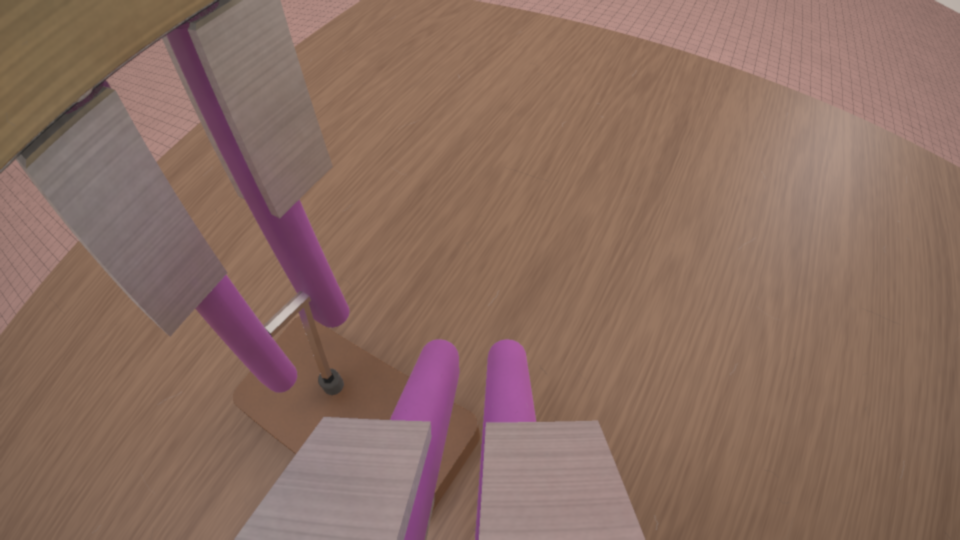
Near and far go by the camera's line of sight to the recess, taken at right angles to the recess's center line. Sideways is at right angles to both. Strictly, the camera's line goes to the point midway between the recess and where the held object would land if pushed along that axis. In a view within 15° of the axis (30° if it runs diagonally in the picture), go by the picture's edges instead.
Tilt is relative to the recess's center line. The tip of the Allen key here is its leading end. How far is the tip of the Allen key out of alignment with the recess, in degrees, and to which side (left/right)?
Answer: 9 degrees, left
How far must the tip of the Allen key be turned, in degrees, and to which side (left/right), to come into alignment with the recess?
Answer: 9 degrees, right
